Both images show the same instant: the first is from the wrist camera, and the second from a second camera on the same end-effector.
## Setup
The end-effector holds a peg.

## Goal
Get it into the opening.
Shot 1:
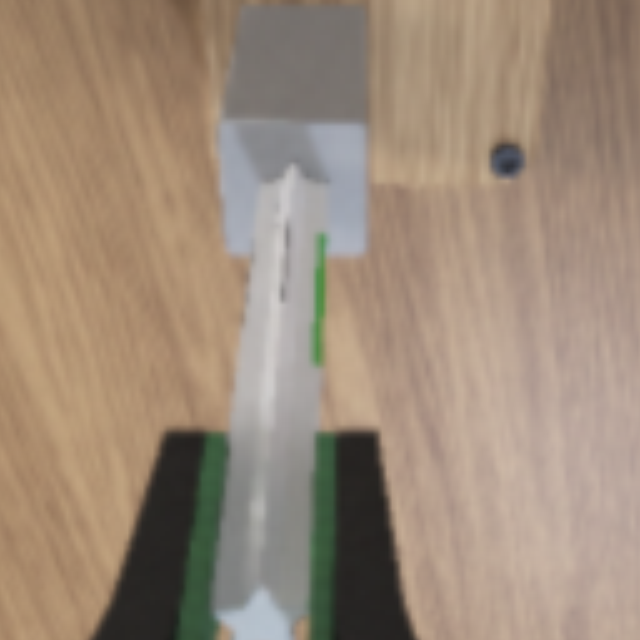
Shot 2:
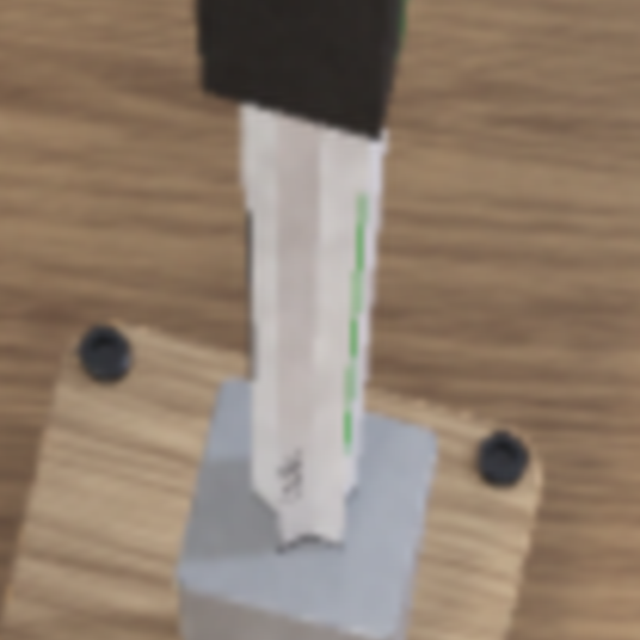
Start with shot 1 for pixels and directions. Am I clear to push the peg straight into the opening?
Yes. It's lined up and straight, so push it straight in.
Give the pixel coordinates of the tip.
[294, 191]
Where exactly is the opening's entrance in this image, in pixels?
[294, 191]
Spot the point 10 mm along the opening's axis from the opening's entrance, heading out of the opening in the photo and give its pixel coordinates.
[291, 224]
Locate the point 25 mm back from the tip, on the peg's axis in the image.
[287, 280]
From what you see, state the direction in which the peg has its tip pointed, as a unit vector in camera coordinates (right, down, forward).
[-0.01, -0.60, 0.80]
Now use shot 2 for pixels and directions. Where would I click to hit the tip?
[306, 505]
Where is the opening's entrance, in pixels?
[307, 506]
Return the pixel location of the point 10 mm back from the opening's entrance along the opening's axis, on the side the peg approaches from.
[308, 447]
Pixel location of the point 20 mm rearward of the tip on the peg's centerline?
[310, 378]
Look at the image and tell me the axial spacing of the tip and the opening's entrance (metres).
0.000 m
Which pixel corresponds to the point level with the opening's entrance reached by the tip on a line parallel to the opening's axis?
[306, 506]
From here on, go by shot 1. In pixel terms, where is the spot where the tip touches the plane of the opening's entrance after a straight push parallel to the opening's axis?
[294, 191]
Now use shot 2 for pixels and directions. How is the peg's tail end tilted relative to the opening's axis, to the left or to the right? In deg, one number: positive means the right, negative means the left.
0.0
